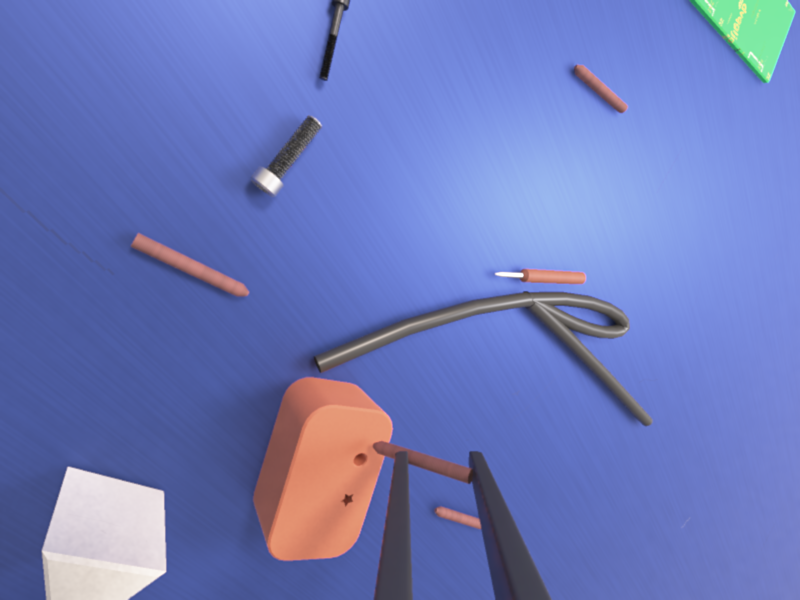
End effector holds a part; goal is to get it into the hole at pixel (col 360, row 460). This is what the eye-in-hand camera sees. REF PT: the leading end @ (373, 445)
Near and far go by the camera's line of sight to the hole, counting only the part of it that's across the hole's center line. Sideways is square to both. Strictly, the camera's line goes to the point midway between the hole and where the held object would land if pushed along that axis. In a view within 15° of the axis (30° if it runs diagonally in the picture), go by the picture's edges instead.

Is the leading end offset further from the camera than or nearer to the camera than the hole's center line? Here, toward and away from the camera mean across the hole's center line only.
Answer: nearer
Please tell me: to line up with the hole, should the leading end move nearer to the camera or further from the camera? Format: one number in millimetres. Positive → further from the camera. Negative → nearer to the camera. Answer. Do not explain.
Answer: 3
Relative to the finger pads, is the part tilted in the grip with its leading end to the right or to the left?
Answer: left
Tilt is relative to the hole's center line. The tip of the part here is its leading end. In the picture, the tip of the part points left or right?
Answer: left
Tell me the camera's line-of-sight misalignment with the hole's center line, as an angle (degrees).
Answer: 39
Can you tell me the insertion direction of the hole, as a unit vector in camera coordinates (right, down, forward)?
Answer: [-0.46, -0.21, 0.86]
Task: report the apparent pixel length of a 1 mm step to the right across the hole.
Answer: 3.0
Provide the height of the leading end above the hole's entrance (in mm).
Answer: 3
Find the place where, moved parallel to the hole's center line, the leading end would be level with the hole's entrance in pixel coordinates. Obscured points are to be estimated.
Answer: (370, 441)
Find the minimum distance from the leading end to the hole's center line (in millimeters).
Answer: 7
